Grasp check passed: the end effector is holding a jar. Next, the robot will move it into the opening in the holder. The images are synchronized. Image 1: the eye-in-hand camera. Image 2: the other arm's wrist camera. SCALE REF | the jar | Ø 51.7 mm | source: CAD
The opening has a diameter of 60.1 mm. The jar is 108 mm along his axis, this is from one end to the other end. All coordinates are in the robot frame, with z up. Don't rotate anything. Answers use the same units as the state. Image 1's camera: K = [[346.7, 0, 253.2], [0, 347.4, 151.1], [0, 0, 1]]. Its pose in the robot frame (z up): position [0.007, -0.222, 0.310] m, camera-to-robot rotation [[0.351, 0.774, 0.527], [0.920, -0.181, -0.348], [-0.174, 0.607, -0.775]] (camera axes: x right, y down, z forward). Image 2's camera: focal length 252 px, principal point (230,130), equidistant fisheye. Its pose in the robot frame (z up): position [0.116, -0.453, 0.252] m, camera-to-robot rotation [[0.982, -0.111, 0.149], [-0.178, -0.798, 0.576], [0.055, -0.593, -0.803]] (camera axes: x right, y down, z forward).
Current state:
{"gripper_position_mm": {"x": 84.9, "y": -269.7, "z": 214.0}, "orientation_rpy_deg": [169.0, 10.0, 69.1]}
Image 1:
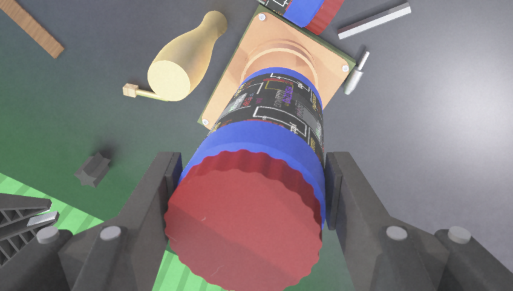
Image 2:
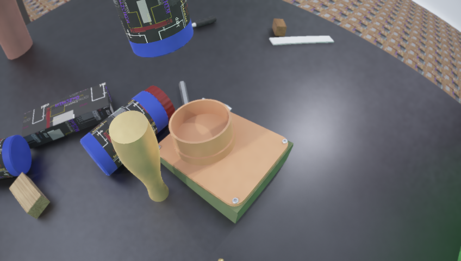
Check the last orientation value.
[169.0, 10.0, 69.1]

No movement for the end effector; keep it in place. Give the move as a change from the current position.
{"x": 0.0, "y": 0.0, "z": 0.0}

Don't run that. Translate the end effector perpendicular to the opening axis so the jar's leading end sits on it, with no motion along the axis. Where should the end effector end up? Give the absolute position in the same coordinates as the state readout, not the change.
{"x": 98.2, "y": -273.9, "z": 216.5}
